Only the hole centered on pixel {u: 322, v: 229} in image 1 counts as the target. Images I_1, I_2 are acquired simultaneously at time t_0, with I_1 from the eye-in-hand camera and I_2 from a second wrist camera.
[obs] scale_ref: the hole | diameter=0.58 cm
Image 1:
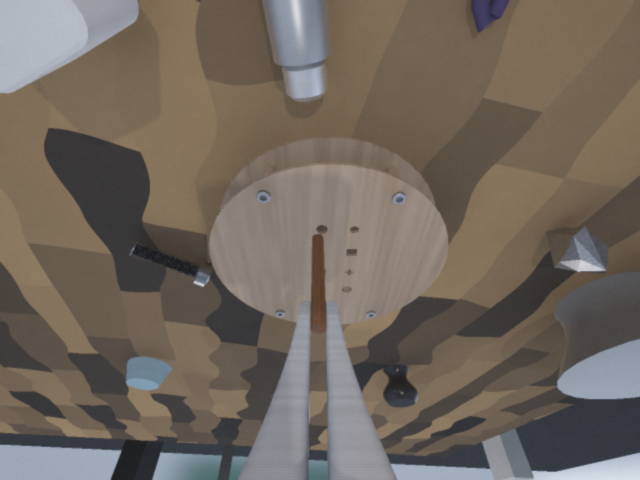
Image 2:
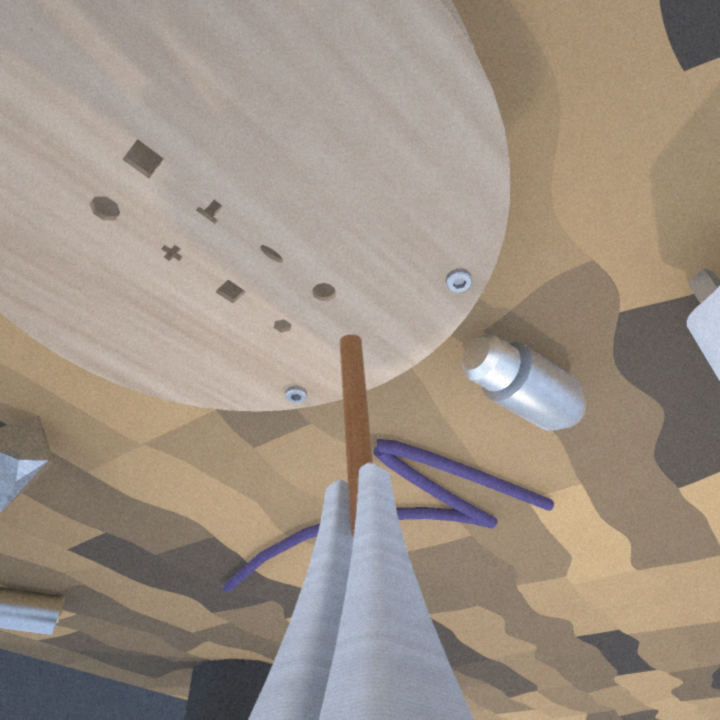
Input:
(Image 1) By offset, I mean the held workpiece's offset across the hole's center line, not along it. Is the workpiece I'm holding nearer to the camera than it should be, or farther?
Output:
It's nearer than it should be.
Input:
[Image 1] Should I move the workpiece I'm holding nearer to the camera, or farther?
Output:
I should move it farther.
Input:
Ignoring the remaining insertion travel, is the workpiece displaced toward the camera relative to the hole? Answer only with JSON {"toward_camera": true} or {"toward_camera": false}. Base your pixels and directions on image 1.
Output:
{"toward_camera": true}
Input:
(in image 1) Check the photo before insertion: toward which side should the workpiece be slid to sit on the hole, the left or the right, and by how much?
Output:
The right, 2.0 mm
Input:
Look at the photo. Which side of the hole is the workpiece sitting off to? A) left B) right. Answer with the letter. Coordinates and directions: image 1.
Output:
A
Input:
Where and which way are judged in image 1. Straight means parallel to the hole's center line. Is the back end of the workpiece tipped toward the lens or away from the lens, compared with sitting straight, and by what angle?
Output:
Toward the lens, 5.1°
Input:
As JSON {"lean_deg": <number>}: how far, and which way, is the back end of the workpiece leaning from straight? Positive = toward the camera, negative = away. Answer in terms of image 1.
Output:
{"lean_deg": 5.1}
